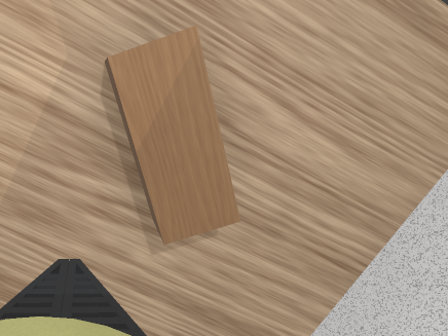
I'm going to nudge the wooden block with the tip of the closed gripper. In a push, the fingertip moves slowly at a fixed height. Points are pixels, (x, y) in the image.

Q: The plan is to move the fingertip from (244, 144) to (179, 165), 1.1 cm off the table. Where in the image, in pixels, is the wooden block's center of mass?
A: (171, 139)

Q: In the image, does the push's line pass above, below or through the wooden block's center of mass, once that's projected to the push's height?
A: Below it

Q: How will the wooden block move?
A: It slides, and turns clockwise by about 30° (seen from above).
